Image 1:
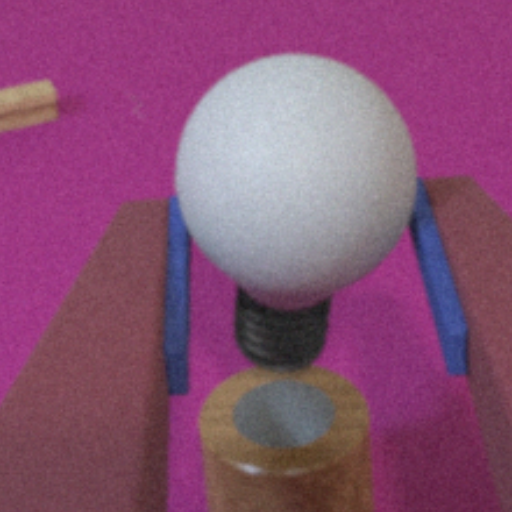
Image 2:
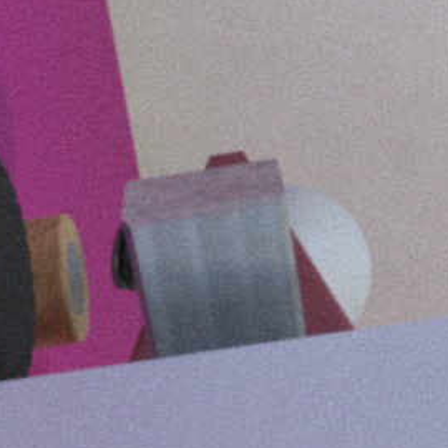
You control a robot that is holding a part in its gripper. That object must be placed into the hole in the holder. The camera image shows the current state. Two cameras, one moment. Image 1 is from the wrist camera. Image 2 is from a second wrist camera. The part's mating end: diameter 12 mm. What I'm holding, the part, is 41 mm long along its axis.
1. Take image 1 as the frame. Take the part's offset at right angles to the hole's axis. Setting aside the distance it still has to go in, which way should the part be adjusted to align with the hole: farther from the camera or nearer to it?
Nearer
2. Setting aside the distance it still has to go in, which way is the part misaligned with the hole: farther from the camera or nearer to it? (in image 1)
Farther
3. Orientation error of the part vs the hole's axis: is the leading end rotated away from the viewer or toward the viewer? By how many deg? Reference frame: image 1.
away, 15 degrees
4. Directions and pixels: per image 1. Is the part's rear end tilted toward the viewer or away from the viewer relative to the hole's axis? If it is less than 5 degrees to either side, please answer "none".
toward
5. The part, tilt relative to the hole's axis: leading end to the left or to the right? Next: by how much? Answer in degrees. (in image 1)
left, 7 degrees
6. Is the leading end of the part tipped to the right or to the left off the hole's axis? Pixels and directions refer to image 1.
left
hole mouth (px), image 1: (283, 413)
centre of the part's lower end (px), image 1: (279, 336)
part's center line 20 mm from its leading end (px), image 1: (290, 223)
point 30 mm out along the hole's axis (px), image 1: (266, 200)
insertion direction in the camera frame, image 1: [0.08, 0.94, 0.34]
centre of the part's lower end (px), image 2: (121, 255)
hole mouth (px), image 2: (75, 277)
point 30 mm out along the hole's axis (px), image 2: (256, 249)
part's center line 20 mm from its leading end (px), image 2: (237, 265)
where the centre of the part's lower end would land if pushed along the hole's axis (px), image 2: (79, 261)
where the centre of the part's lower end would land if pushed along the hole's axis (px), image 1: (283, 385)
